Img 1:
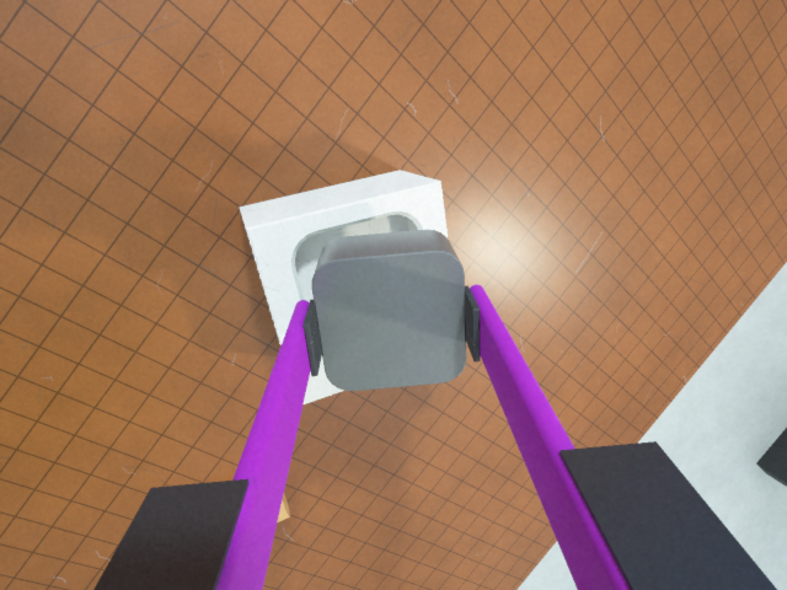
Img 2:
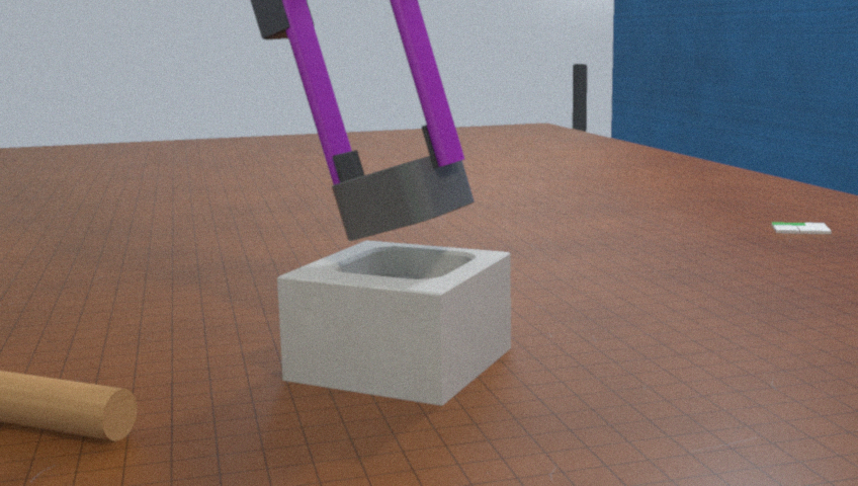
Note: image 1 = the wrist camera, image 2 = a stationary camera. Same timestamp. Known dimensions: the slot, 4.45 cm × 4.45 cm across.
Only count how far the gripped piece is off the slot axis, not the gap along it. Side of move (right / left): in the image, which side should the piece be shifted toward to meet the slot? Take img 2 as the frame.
Left
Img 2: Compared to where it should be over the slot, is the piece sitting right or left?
right
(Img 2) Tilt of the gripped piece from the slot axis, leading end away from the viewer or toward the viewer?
toward
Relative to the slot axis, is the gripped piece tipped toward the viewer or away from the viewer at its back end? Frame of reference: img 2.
away
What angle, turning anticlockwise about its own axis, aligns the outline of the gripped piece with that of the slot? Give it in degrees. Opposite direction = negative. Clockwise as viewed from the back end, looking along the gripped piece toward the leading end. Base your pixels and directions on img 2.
5
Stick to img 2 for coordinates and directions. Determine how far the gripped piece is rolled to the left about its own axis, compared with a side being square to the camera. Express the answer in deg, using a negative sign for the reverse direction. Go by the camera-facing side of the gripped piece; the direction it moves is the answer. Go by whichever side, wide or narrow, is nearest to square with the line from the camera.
34
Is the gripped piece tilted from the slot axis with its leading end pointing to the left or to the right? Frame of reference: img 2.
right
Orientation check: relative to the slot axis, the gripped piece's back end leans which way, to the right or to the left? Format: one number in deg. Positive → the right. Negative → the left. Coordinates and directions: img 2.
-15
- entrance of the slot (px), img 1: [367, 286]
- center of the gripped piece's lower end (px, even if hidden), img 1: [389, 294]
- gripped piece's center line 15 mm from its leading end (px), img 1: [391, 314]
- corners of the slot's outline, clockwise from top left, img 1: [289, 242], [417, 209], [434, 324], [320, 360]
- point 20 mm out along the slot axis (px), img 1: [386, 306]
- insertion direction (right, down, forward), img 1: [-0.34, -0.32, 0.88]
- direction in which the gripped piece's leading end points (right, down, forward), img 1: [-0.04, -0.39, 0.92]
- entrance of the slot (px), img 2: [404, 261]
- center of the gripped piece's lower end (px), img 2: [412, 221]
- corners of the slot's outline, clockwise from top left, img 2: [325, 269], [381, 245], [479, 253], [432, 280]
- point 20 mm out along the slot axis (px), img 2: [403, 210]
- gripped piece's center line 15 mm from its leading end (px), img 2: [400, 184]
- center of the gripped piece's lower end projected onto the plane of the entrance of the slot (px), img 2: [413, 261]
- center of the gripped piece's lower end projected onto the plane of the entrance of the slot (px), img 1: [374, 280]
